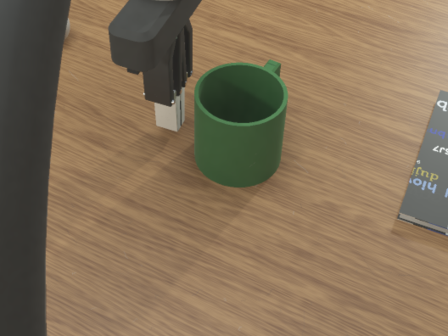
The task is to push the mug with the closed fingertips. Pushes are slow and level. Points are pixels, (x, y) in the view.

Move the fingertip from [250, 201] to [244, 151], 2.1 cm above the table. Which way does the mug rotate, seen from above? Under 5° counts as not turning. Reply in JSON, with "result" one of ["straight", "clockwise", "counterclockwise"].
{"result": "straight"}
